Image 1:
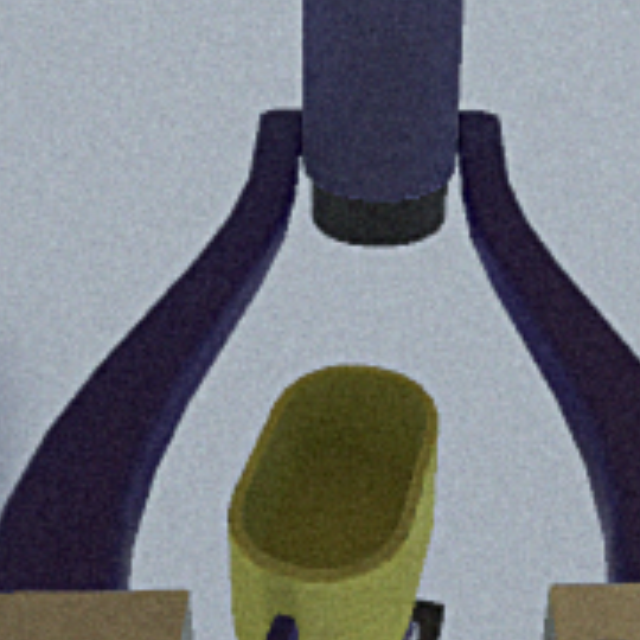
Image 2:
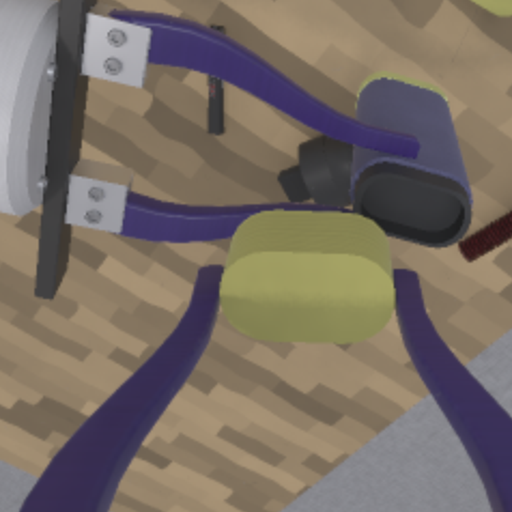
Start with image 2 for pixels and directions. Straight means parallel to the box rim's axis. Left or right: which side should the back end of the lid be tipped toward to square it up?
Left

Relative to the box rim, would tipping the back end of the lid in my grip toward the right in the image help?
No

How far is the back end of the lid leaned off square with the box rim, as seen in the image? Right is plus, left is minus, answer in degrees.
3°

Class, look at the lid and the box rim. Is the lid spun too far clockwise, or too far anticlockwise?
anticlockwise

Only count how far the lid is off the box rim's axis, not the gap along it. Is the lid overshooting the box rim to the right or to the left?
left

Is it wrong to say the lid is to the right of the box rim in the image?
Yes

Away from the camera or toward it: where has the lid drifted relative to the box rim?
Toward it

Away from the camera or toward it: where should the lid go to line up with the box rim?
Away from it
